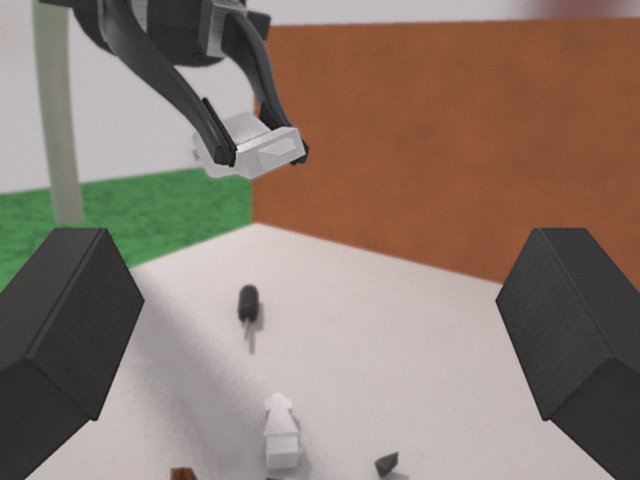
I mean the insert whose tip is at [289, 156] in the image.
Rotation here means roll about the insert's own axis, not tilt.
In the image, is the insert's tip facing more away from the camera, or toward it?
Toward
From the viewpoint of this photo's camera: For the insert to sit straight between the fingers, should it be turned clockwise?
Yes
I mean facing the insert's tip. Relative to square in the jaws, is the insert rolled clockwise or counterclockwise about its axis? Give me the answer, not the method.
Counterclockwise
